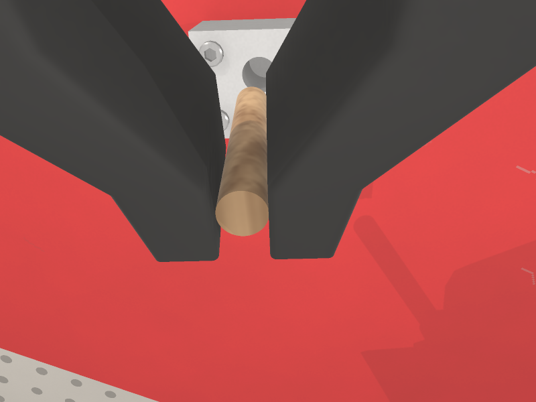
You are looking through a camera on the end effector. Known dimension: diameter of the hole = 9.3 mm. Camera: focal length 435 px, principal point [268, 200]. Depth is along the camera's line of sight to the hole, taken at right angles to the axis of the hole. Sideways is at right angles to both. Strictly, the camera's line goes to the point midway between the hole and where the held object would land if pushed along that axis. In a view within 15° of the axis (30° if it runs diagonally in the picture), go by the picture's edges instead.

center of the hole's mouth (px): [259, 75]
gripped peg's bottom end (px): [252, 102]
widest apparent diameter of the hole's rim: 36 px
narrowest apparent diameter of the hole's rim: 35 px
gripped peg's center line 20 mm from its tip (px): [249, 134]
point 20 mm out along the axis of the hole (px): [250, 98]
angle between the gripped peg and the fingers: 68.2 degrees
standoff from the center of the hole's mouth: 14.9 mm
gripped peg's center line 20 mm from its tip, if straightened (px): [240, 134]
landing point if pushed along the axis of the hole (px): [258, 84]
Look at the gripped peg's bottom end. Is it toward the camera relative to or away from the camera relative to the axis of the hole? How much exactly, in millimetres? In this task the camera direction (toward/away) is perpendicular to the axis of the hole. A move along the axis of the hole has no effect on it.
away, 2.5 mm
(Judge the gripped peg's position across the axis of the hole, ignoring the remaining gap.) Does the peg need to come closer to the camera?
Yes.
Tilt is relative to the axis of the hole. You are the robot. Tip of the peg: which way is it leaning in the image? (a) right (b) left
b
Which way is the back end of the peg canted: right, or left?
It's canted right.
